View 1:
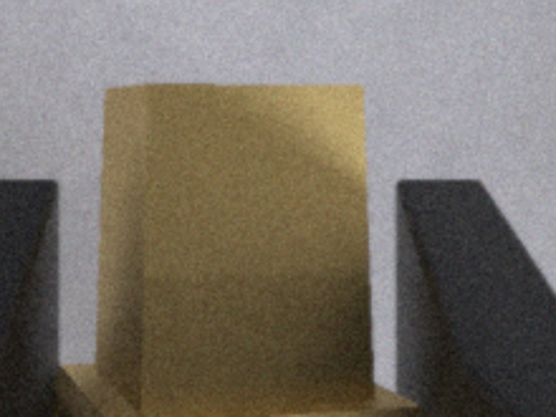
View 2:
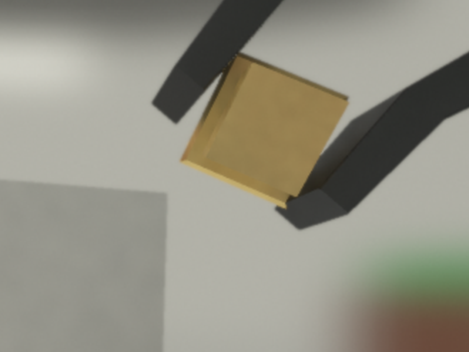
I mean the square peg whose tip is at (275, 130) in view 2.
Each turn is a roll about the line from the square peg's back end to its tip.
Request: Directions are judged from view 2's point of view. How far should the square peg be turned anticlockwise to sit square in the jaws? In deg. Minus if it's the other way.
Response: -16
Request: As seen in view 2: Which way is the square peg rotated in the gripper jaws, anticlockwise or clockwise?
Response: Anticlockwise
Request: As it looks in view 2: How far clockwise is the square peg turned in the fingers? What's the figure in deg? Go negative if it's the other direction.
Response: -16
